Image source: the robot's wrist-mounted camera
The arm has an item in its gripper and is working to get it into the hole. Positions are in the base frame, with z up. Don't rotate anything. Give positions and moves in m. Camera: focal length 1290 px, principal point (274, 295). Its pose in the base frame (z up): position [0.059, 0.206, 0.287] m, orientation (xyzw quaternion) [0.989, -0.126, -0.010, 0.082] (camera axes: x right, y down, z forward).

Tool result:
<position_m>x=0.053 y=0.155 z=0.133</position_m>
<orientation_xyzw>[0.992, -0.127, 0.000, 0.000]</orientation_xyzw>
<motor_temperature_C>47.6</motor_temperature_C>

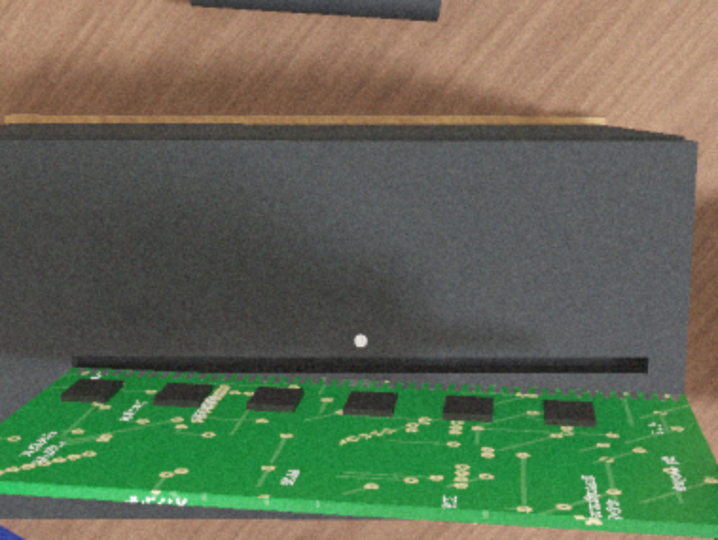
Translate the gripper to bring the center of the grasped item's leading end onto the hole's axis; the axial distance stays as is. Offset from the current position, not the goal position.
x=0.000 y=0.000 z=0.000
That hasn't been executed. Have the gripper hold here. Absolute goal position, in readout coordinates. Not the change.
x=0.053 y=0.155 z=0.133
